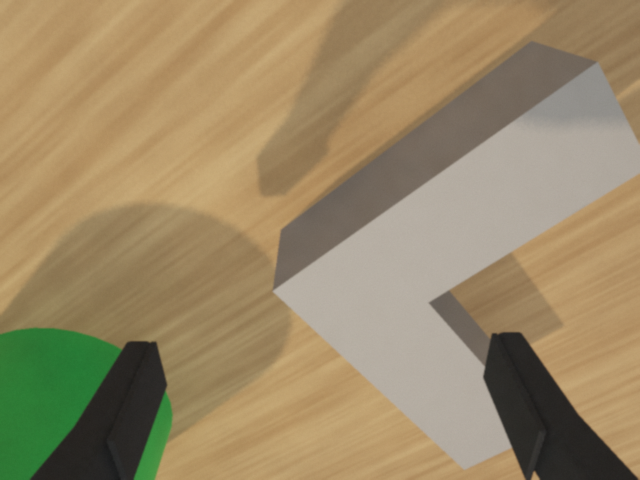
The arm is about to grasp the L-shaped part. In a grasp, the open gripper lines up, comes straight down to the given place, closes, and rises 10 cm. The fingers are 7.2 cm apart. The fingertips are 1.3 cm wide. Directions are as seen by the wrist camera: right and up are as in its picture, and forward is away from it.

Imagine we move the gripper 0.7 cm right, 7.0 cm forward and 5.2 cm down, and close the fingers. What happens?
The fingers miss it, and close on air.

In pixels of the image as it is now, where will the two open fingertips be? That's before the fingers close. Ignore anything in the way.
(244, 455) and (438, 450)

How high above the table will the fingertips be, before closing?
1.5 cm

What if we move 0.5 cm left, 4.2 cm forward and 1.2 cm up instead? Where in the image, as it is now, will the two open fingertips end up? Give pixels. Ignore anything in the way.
(190, 288) and (422, 283)

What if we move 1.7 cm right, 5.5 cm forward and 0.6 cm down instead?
(267, 338) and (480, 333)

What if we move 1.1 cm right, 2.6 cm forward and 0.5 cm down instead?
(233, 356) and (493, 350)

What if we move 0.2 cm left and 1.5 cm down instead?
(155, 432) and (479, 424)

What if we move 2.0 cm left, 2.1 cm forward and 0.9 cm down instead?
(116, 377) and (385, 370)

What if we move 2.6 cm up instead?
(162, 247) and (486, 239)
